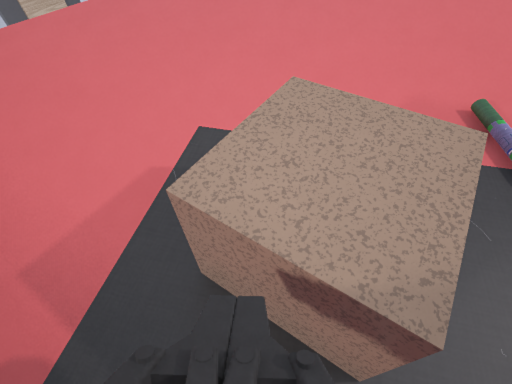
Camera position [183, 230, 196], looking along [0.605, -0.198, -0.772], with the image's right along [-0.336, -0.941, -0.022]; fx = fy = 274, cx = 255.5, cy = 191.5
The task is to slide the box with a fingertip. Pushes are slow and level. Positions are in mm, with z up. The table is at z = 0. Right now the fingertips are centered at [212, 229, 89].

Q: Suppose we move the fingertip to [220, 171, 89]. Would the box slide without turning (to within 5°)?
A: No
